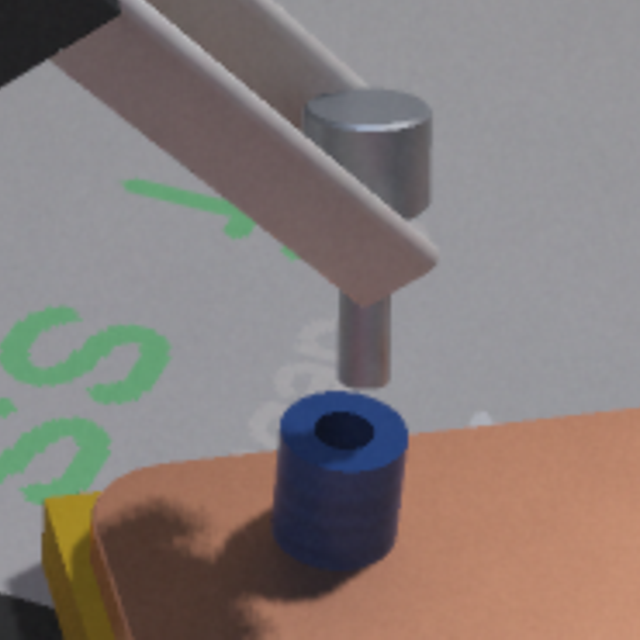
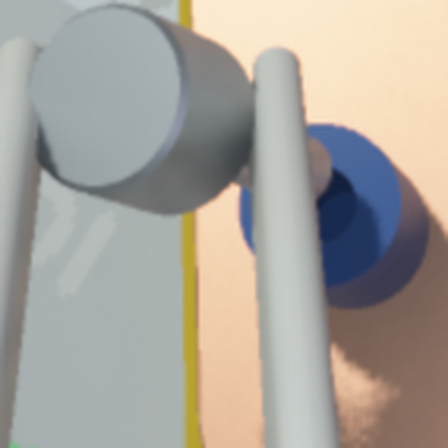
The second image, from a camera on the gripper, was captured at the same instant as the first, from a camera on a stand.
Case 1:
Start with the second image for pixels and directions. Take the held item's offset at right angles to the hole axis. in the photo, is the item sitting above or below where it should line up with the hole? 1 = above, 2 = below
1

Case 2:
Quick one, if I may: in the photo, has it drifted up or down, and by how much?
Up, 1.6 mm

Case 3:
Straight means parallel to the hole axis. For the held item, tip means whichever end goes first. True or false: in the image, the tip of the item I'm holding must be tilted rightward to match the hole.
False
